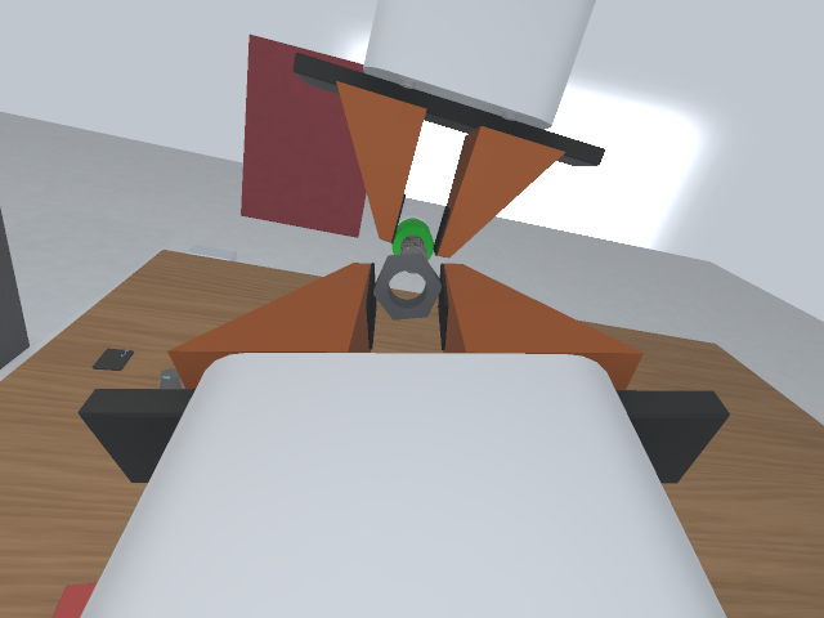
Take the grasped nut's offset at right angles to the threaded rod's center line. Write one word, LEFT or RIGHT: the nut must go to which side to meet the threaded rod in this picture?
RIGHT

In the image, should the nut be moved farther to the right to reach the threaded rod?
Yes

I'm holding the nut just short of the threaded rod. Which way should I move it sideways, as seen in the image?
Right.
